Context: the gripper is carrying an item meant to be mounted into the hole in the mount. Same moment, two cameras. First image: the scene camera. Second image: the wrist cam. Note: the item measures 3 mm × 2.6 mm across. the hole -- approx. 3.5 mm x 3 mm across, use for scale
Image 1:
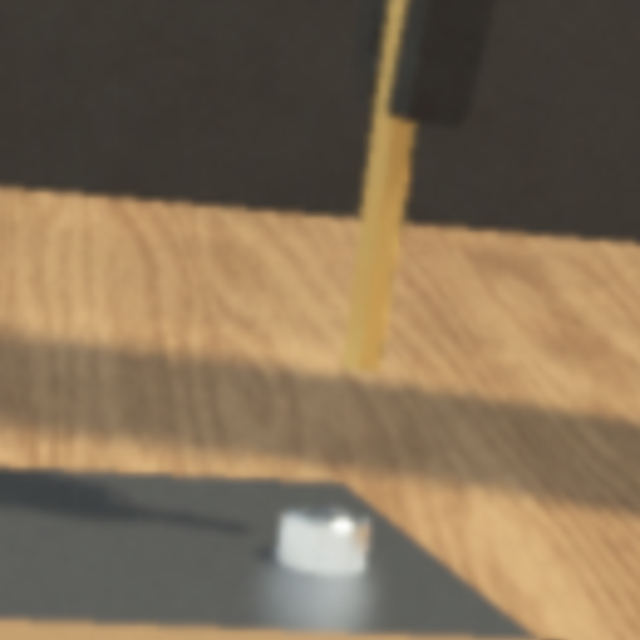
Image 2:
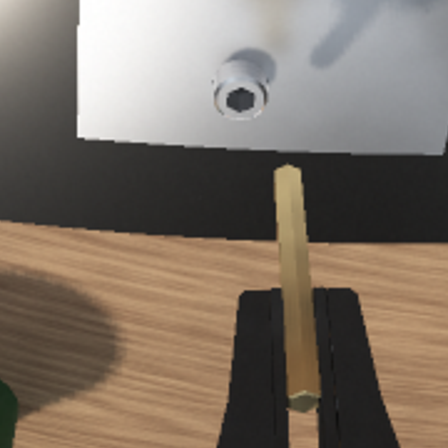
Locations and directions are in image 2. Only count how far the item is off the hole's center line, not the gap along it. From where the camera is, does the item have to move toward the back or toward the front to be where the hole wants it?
front
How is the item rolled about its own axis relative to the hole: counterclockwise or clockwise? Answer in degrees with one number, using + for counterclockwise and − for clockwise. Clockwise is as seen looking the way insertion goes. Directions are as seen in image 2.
4.5
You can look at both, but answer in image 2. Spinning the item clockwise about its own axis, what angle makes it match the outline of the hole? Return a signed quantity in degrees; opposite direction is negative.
4.5
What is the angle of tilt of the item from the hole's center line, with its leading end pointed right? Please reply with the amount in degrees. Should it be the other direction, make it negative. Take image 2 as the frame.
0.0
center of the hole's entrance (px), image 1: (327, 512)
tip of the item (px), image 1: (361, 368)
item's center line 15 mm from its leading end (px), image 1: (390, 155)
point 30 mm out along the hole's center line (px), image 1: (385, 79)
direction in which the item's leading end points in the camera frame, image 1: [-0.08, 0.95, 0.30]
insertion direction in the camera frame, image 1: [-0.08, 0.95, 0.30]
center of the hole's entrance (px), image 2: (240, 100)
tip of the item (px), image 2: (287, 174)
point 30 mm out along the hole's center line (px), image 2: (244, 296)
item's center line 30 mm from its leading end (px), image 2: (303, 400)
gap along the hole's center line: 9.3 mm
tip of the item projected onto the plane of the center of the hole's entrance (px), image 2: (282, 122)
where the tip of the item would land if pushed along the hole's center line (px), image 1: (343, 496)
